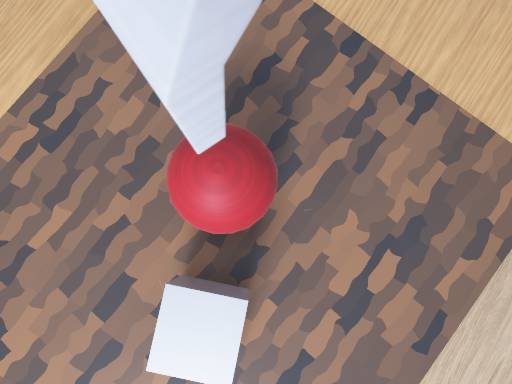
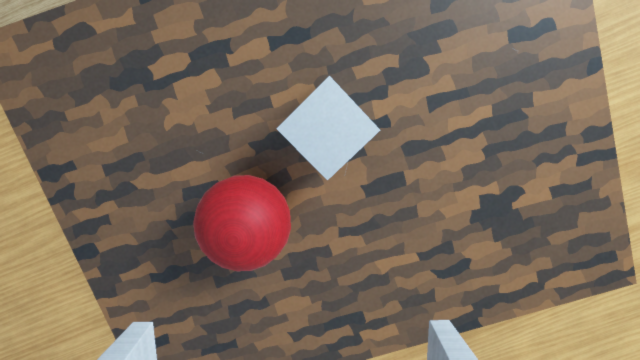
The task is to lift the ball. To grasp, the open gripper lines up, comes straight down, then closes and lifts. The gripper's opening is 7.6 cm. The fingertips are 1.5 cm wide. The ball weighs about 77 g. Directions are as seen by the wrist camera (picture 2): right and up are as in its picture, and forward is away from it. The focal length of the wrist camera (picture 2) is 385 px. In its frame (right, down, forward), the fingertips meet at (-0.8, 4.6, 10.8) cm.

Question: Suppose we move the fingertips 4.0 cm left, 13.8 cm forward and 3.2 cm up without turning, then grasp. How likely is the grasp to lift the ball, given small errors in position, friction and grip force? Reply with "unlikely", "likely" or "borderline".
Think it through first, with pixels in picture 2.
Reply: Open fingertips: (185, 202) and (304, 201)
Their height above the table: 3.7 cm
Way in: clear.
The fingers overlap it by 2.4 cm from their tips.
Width at the pads: 5.7 cm
Once gripped, the pads press on it about 20° from head-on.
Weight: about 77 g
Center of mass: (243, 222), 1.6 cm horizontally from the middle of where it's gripped
The pads can hold that.
Answer: likely
